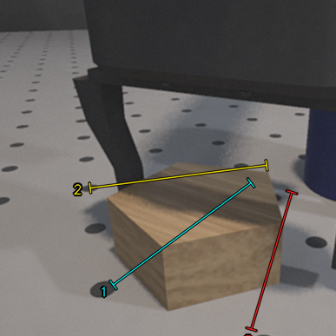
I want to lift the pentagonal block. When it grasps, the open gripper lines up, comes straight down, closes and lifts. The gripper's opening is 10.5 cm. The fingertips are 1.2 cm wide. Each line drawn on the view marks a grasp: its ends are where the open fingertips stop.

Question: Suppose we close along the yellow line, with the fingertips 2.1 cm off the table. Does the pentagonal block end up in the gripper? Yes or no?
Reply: No
